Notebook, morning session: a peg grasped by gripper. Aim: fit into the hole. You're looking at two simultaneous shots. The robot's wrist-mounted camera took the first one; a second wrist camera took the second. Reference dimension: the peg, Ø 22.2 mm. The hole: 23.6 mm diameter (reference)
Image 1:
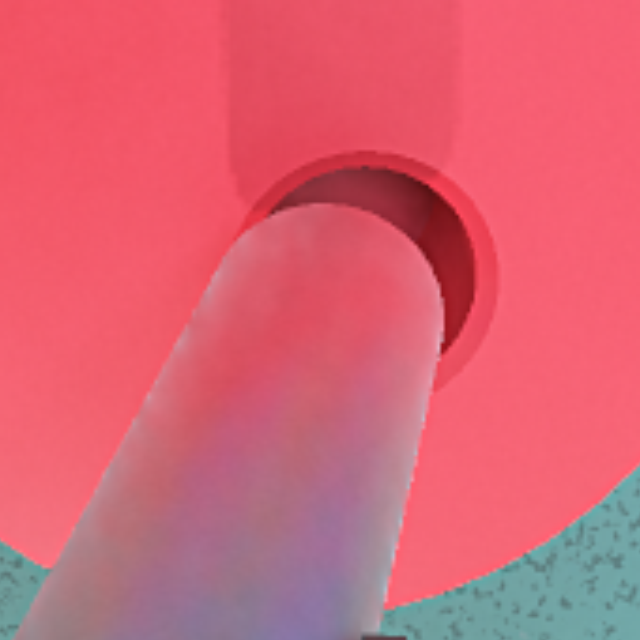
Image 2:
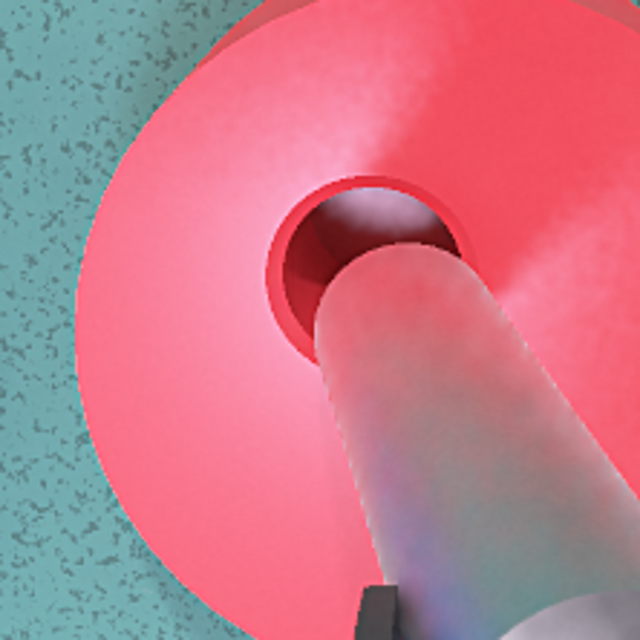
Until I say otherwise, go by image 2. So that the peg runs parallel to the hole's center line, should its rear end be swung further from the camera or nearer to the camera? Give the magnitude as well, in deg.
2.9° further

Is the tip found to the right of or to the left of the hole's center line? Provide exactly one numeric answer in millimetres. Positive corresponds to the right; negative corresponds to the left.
5.1

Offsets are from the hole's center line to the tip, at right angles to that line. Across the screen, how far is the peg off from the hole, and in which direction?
5.1 mm to the right

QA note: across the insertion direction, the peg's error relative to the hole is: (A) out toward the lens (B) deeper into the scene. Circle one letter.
B

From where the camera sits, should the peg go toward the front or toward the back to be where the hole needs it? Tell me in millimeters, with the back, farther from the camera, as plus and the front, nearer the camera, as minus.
-0.8 mm
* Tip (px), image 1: [324, 319]
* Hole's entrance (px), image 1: [361, 285]
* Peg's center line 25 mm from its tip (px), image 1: [291, 405]
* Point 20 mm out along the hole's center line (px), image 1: [375, 343]
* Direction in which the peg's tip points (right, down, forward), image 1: [0.22, -0.38, 0.90]
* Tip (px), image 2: [406, 333]
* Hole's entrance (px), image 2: [372, 280]
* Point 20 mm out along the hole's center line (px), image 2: [364, 325]
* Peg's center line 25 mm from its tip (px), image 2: [436, 395]
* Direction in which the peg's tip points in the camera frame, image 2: [-0.17, -0.31, 0.93]
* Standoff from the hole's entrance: 18.6 mm
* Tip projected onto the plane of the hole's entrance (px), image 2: [410, 291]
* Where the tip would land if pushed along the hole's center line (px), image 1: [314, 267]

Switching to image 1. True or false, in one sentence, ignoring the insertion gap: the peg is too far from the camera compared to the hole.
False, it is not too far from the camera.
